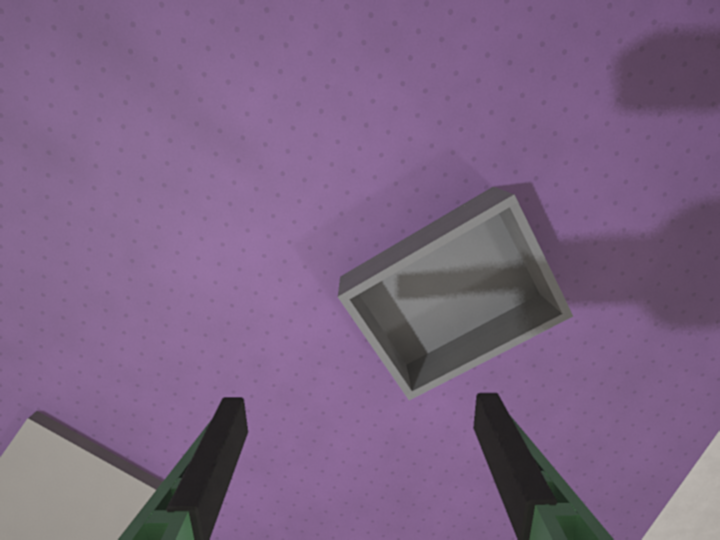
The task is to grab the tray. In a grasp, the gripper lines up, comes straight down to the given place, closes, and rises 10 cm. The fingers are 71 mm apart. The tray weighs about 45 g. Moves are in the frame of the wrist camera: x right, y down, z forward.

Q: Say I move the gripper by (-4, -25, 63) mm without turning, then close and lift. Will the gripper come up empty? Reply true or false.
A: true
